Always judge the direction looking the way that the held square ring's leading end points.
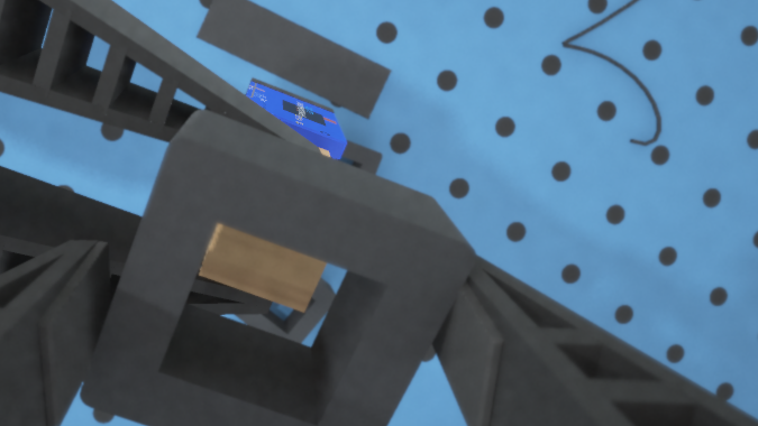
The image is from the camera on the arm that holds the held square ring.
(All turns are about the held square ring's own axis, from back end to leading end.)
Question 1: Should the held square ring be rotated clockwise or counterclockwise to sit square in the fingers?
counterclockwise
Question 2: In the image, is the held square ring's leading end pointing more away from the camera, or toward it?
away
